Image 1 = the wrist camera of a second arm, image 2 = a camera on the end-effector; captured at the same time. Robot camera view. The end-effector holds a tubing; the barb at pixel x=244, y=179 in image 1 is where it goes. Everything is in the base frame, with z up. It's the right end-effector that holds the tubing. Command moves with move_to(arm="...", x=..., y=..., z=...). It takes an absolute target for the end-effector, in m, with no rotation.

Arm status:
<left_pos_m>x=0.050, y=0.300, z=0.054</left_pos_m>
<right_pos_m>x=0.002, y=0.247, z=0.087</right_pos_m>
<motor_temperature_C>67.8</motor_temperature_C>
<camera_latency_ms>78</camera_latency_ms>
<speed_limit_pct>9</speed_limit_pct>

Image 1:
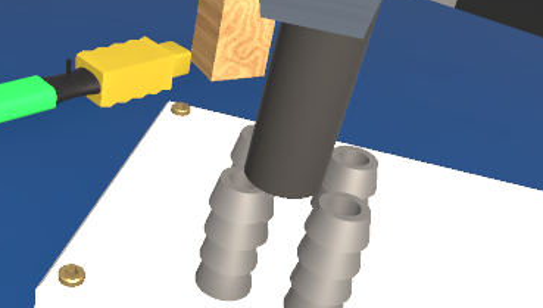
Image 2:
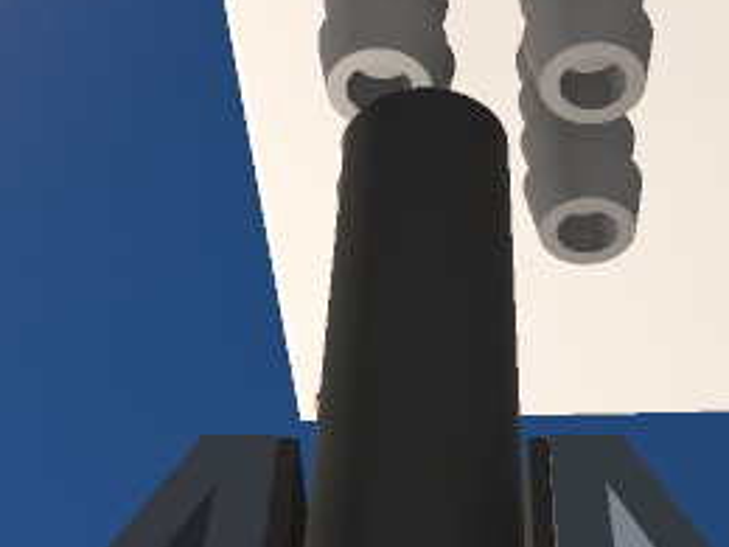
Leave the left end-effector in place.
move_to(arm="left", x=0.050, y=0.300, z=0.054)

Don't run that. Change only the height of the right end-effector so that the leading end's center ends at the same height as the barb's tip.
move_to(arm="right", x=0.002, y=0.247, z=0.087)
